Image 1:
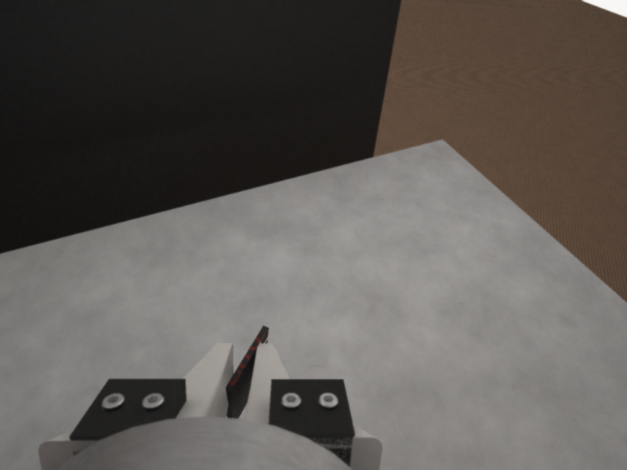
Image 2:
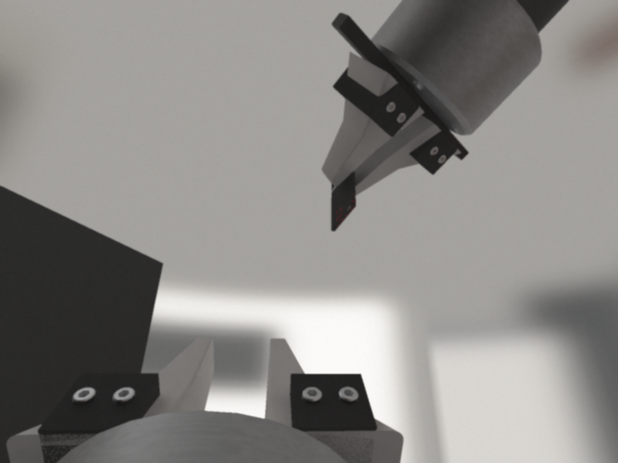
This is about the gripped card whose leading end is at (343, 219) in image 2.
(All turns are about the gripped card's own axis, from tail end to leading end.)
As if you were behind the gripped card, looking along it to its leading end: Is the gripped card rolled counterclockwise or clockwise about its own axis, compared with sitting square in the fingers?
clockwise
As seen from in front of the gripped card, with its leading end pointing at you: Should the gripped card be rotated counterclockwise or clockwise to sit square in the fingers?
clockwise
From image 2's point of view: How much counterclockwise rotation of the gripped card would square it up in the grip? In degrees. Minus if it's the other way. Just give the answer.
-24.7
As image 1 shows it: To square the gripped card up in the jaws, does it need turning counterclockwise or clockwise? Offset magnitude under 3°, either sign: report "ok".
counterclockwise
